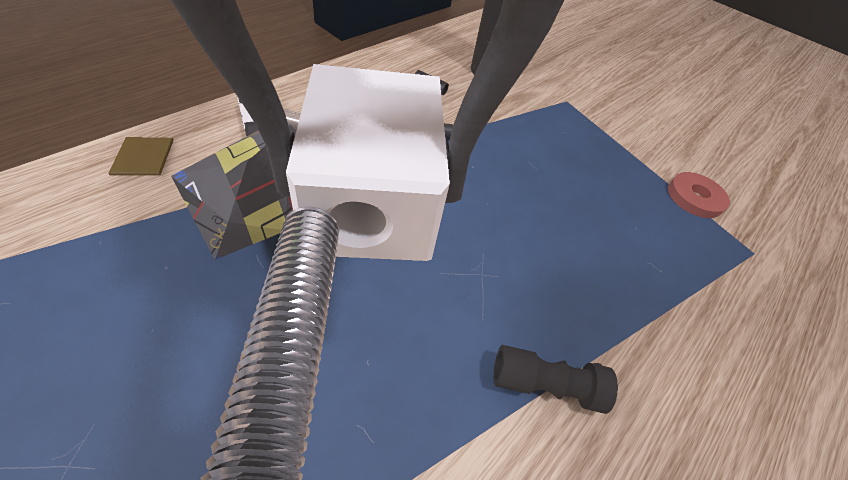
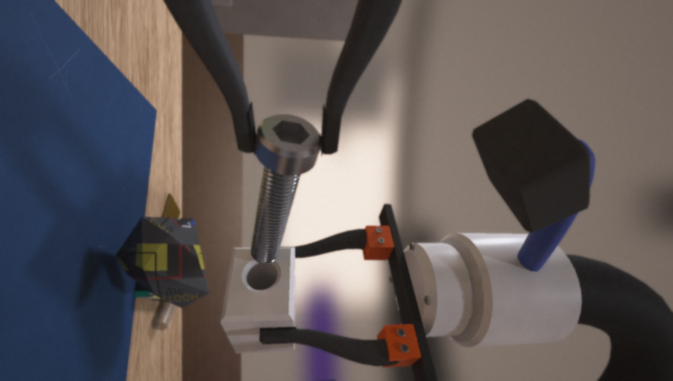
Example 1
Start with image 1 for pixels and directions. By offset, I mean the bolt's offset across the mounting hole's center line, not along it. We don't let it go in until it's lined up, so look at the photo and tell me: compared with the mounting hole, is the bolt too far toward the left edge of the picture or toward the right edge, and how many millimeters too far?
Toward the left edge, 13 mm
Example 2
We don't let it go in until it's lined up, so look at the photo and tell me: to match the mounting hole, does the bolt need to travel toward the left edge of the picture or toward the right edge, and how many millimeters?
Toward the right edge, 13 mm
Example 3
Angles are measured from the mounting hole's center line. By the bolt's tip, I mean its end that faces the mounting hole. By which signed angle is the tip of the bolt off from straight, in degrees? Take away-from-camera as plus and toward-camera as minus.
+11°
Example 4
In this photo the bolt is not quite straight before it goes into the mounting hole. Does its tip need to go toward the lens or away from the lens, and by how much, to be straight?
Toward the lens, 11°
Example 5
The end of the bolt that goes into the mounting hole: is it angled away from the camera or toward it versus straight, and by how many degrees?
Away from the camera, 11°
